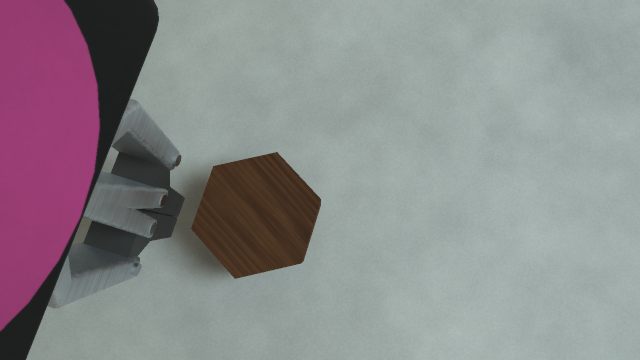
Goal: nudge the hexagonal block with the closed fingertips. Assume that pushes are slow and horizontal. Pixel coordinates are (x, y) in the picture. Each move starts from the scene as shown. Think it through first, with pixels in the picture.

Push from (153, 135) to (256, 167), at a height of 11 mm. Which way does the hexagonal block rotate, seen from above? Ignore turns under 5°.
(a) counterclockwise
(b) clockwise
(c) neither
Center of mass: (260, 216)
Looking along the push, its line passes 20 mm left of the center of mass.
Pushing on the left turns it clockwise.
Answer: b

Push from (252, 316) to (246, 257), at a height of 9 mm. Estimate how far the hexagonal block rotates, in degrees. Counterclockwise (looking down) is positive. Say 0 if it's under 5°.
Center of mass: (260, 216)
Looking along the push, its line passes 9 mm left of the center of mass.
Pushing on the left turns it clockwise.
Answer: -22
